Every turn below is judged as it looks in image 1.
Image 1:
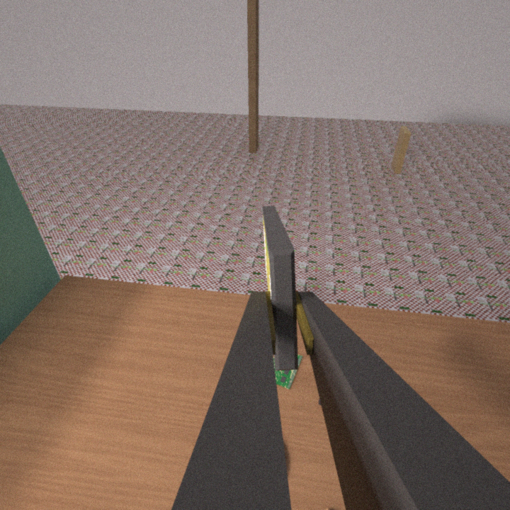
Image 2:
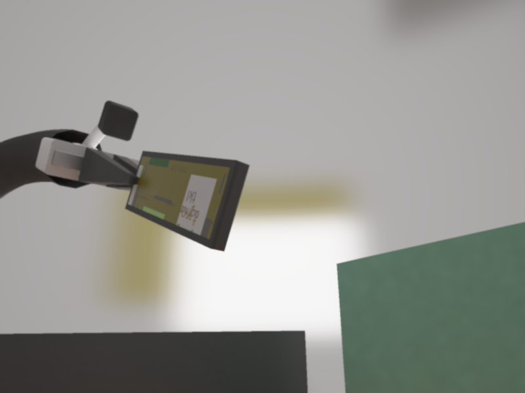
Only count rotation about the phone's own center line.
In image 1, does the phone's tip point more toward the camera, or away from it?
away
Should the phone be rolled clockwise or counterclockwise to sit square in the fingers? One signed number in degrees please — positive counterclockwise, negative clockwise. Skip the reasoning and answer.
-4
